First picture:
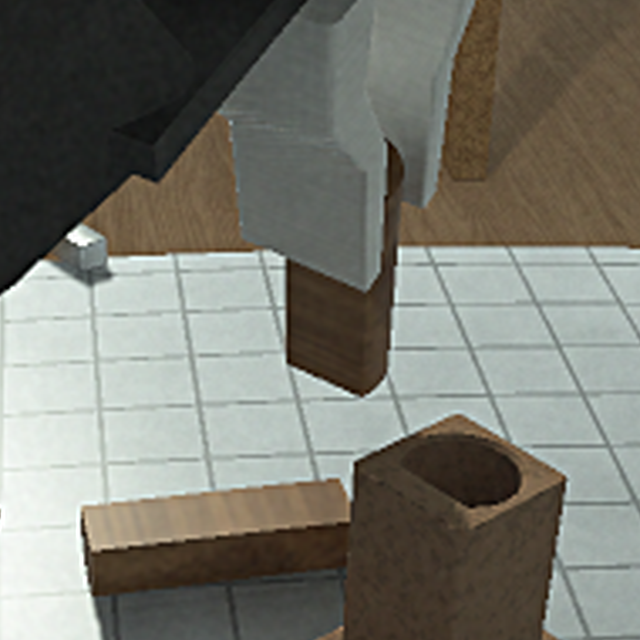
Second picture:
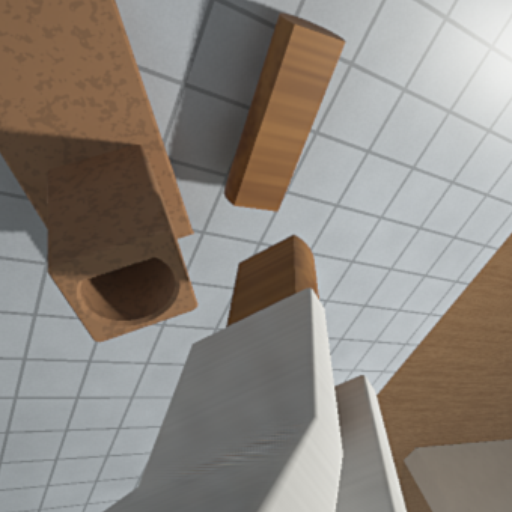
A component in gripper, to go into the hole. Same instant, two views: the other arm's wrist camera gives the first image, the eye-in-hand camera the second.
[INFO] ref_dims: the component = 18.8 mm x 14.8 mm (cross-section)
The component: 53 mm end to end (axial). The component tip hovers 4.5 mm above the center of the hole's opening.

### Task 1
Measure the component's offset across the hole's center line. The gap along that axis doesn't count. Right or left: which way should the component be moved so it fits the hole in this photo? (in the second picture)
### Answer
left
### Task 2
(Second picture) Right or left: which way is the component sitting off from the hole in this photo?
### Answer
right
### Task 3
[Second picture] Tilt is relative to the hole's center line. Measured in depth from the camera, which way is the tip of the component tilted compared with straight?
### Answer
Away from the camera
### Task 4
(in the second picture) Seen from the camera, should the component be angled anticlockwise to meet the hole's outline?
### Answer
No
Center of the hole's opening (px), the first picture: x=460, y=469
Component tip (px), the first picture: x=337, y=359
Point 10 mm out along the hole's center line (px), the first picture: x=466, y=419
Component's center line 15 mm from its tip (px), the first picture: x=339, y=310
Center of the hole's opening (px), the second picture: x=130, y=291
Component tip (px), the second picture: x=276, y=266
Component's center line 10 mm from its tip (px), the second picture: x=275, y=285
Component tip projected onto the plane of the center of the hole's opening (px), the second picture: x=270, y=254
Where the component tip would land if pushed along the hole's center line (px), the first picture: x=336, y=381
